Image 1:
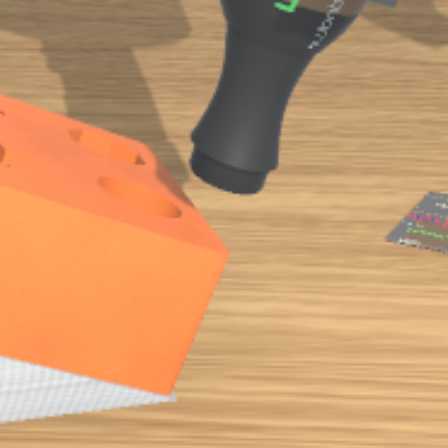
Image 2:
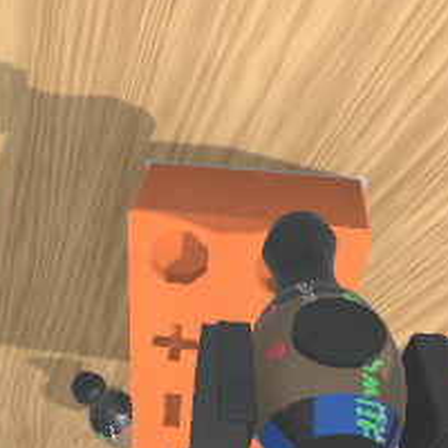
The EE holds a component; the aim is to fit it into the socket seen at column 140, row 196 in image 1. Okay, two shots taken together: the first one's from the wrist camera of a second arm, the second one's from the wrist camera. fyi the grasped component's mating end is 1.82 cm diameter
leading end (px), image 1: [225, 176]
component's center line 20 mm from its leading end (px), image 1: [253, 92]
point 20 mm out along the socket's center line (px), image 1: [172, 112]
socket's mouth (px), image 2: [286, 269]
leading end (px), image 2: [297, 236]
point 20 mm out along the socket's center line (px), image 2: [285, 303]
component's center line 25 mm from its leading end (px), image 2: [306, 293]
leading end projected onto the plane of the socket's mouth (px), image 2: [297, 219]
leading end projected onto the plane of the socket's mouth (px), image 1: [208, 219]

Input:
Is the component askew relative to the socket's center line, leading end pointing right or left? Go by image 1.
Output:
right

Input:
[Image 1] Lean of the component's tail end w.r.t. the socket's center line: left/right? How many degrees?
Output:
4° left

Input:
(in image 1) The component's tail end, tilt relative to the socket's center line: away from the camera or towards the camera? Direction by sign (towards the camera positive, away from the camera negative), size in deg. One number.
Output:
9

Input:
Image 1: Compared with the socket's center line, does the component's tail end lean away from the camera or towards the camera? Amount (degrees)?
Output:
9° towards

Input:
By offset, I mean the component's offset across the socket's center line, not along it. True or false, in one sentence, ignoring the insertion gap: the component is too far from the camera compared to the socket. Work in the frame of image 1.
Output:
True, it is too far from the camera.

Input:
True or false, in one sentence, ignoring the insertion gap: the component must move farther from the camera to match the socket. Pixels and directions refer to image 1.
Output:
False, it must not move farther from the camera.

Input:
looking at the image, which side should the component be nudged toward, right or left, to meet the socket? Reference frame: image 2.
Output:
left

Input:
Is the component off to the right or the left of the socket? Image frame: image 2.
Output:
It's off to the right.
